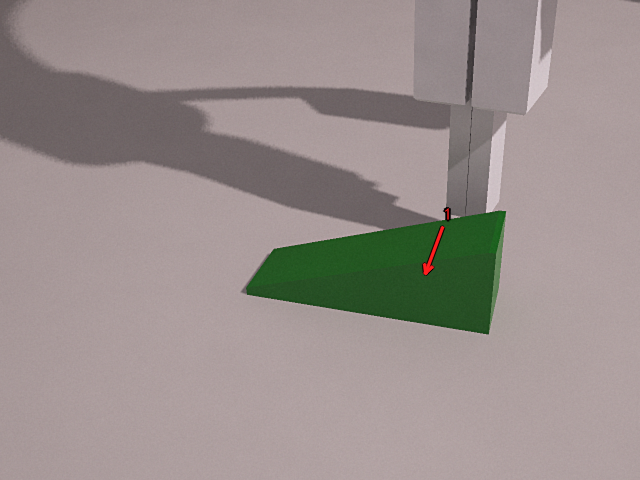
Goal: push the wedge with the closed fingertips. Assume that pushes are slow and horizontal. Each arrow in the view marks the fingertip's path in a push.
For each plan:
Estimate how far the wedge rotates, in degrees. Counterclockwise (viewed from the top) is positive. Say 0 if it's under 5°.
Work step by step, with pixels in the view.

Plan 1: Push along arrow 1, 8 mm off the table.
Center of mass: [404, 271]
Path: [442, 227] to [425, 273]
Looking along the push, its line passes 6 mm left of the center of mass.
Pushing on the left turns it clockwise.
Answer: -11
